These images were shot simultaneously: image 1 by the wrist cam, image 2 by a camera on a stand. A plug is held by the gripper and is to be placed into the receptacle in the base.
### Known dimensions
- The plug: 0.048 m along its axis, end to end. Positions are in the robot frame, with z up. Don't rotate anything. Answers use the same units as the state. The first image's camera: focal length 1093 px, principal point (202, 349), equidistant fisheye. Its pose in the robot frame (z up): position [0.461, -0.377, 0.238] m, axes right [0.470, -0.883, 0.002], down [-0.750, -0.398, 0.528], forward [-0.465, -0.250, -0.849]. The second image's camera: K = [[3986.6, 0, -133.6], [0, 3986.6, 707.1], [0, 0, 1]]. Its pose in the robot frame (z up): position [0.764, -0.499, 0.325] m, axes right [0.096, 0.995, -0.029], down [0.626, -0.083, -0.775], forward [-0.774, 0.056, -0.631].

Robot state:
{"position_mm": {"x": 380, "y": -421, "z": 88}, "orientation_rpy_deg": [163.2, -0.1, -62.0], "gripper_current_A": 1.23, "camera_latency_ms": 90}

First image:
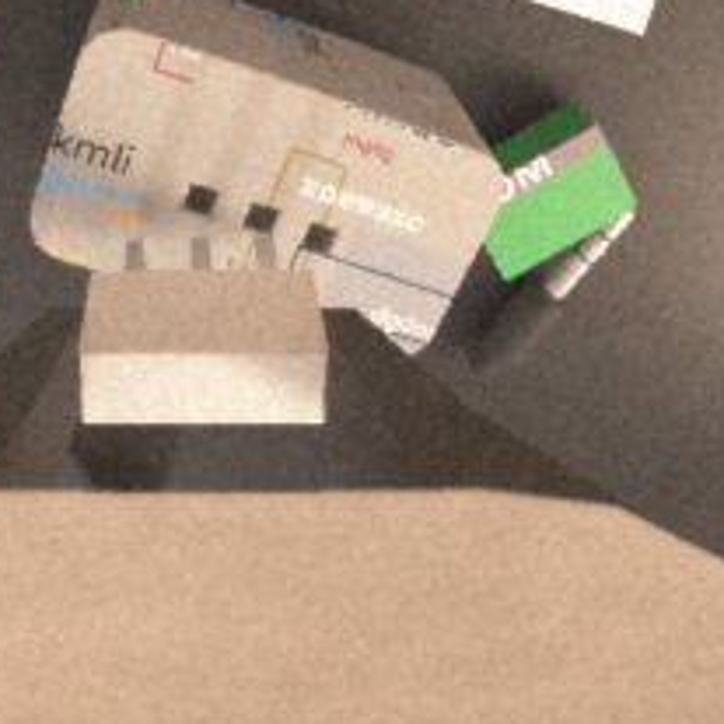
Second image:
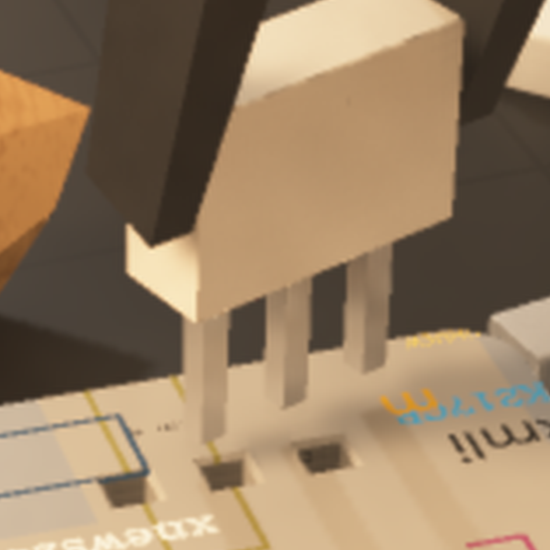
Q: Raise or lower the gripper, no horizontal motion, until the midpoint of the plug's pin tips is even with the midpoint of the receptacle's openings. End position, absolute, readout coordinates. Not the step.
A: {"x": 380, "y": -421, "z": 84}
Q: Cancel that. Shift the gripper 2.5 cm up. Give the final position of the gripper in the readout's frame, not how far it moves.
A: {"x": 380, "y": -421, "z": 113}
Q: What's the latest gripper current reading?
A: 1.23 A
